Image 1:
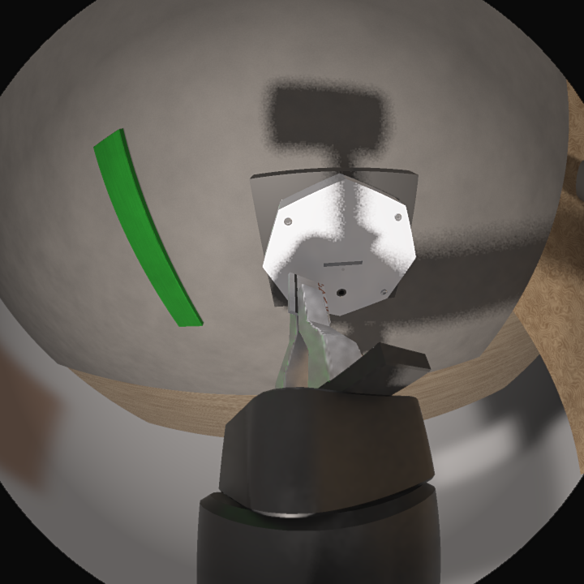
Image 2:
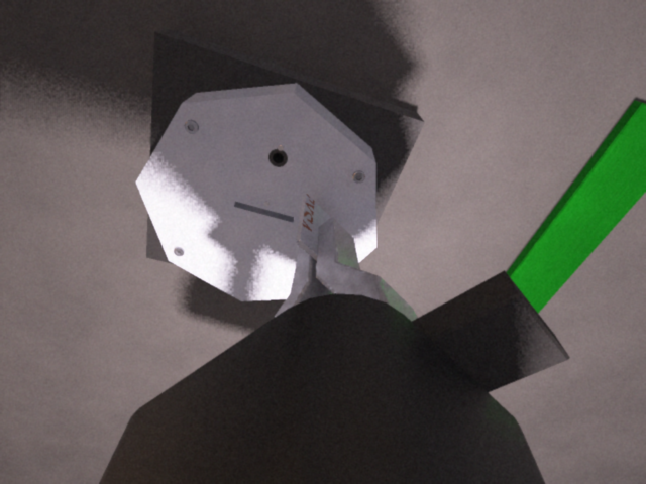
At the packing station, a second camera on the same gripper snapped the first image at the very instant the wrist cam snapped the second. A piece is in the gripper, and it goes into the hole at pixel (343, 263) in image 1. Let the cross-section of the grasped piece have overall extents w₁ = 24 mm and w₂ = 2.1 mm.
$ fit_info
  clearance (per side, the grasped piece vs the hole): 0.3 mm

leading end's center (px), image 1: (306, 279)
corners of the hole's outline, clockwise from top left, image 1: (323, 263), (362, 260), (362, 264), (323, 266)
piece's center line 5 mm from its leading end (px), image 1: (307, 284)
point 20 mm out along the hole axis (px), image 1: (350, 284)
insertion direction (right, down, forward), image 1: [0.01, -0.65, 0.76]
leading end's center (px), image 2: (325, 215)
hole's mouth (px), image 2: (264, 212)
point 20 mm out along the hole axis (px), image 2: (256, 239)
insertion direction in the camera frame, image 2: [0.02, -0.56, 0.83]
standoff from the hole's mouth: 3.1 mm
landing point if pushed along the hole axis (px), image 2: (325, 211)
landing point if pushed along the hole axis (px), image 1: (306, 276)

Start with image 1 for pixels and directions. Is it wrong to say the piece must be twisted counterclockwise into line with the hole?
No

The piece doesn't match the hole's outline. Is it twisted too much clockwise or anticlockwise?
clockwise

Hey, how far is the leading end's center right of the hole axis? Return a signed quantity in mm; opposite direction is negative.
-24.4

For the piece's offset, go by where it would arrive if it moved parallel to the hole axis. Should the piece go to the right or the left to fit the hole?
It should go to the right.

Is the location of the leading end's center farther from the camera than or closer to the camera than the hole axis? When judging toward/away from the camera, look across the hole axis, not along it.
farther

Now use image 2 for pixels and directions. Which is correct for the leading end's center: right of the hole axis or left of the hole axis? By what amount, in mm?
right, 24.2 mm

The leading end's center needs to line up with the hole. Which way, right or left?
left
